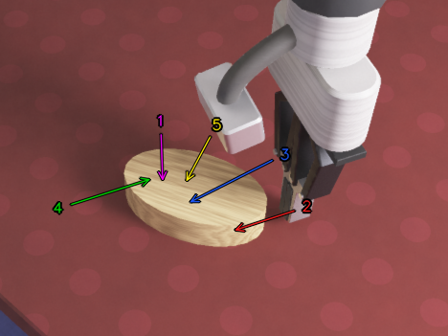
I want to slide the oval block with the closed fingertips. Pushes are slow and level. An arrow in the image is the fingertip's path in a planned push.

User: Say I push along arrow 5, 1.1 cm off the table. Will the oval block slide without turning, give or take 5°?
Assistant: No
